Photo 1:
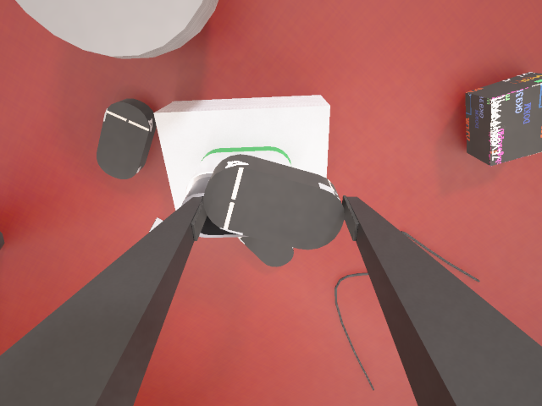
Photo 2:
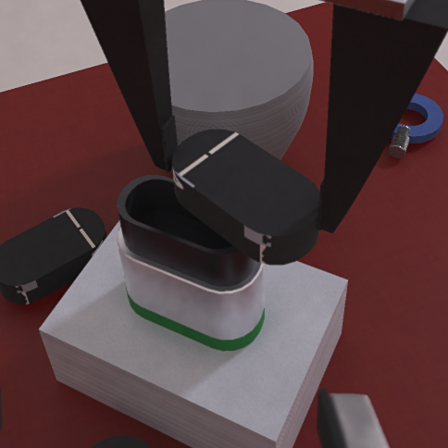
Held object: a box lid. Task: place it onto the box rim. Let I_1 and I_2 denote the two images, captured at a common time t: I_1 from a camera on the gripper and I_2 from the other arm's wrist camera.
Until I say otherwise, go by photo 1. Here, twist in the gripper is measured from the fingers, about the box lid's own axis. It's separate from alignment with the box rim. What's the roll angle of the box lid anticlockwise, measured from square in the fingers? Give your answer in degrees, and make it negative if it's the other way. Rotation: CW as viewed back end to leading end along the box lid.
-17
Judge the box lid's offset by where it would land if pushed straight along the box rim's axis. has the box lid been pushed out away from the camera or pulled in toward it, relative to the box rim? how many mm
pulled in toward the camera, 14.2 mm
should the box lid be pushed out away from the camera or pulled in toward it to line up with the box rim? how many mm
pushed out away from the camera, 14.2 mm
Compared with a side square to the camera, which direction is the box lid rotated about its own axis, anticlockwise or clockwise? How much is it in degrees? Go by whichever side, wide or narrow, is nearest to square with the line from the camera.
clockwise, 17°
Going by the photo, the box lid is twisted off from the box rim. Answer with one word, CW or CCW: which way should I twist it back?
CCW
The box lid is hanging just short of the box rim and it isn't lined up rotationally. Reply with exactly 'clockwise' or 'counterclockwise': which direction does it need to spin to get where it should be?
counterclockwise
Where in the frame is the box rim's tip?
x=236, y=215
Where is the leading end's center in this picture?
x=274, y=194
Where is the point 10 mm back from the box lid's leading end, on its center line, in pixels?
x=274, y=204
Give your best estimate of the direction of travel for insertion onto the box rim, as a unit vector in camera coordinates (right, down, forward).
[0.01, -0.48, 0.88]
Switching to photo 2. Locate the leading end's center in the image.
x=244, y=208
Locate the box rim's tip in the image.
x=185, y=212
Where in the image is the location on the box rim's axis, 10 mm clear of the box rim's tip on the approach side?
x=183, y=194
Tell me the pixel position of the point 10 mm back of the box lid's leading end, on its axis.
x=244, y=190
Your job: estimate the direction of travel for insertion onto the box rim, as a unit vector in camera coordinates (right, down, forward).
[0.07, 0.74, 0.67]
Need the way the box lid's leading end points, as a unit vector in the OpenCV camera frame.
[0.07, 0.74, 0.67]
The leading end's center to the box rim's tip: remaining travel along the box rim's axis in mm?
0.3 mm
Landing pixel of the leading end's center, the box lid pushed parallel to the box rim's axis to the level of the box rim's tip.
x=244, y=208
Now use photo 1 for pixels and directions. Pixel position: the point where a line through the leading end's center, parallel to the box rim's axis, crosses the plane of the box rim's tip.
x=274, y=194
